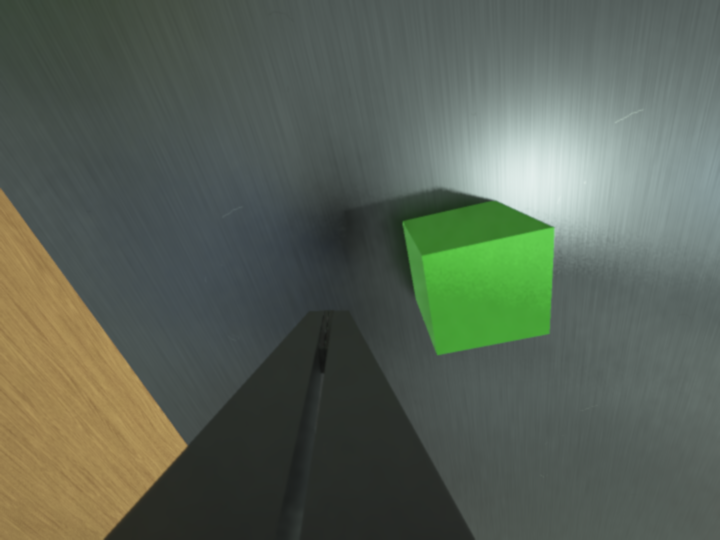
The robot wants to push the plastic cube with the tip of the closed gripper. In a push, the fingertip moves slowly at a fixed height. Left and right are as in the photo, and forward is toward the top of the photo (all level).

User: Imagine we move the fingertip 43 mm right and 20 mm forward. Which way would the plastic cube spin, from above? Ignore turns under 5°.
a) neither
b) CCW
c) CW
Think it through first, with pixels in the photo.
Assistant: The push goes from [330, 321] to [452, 270].
In the photo, it goes mostly right.
The center of mass is at [468, 272]. Projected to the push's height, it's at [483, 289].
The push's line passes above the center of mass.
Pushing right, above the center of mass, turns it clockwise.
Answer: c

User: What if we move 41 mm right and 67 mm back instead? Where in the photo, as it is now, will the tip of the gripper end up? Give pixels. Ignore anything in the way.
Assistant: [424, 439]

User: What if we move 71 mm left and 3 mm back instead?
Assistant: [138, 329]

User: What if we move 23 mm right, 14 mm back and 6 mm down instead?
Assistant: [389, 341]

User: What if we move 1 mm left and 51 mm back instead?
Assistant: [333, 417]

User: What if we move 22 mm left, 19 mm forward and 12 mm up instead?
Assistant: [253, 294]
